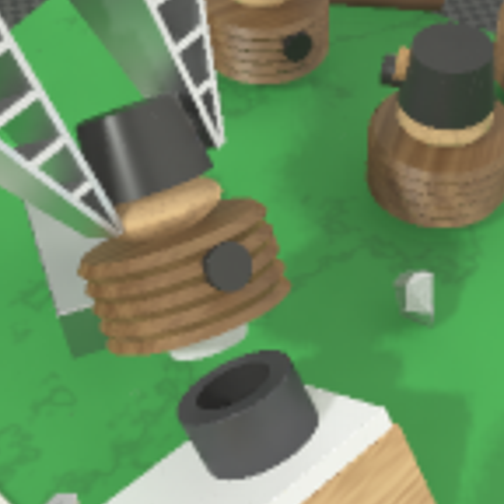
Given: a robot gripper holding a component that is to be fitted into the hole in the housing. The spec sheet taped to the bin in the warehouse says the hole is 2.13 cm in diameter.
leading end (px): (209, 343)
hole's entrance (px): (232, 385)
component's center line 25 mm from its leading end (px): (176, 251)
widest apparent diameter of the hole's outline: 82 px
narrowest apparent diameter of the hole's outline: 33 px
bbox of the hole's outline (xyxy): [196, 362, 269, 410]
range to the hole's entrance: 26.1 cm
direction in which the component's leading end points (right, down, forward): [0.29, 0.89, 0.35]
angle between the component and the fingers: 16°
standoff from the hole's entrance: 13 mm
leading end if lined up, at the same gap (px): (210, 343)
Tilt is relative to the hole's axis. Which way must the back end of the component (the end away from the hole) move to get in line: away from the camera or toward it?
Toward it
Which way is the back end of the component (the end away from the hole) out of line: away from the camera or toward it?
Away from the camera
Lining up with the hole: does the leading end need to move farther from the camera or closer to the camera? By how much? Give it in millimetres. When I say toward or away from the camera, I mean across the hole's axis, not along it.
Hard to tell from this view: probably between 5 mm closer and 5 mm farther. I'd look again from closer, or from another side.
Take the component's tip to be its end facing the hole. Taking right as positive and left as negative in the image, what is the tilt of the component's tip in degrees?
-8°
